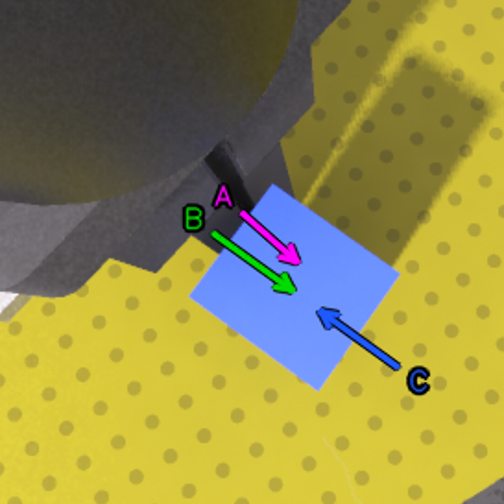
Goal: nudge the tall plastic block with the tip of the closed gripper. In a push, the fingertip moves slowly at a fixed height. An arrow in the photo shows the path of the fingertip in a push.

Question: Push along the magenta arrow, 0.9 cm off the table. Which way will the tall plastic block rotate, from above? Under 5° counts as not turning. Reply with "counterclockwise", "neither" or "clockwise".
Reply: clockwise
